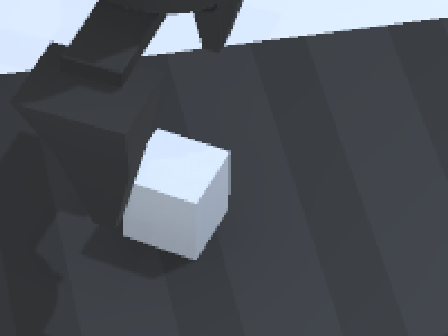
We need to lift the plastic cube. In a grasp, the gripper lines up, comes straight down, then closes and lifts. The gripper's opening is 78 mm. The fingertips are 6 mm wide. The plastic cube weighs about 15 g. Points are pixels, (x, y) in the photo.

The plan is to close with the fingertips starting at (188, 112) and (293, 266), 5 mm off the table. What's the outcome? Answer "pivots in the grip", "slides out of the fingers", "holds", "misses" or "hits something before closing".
slides out of the fingers
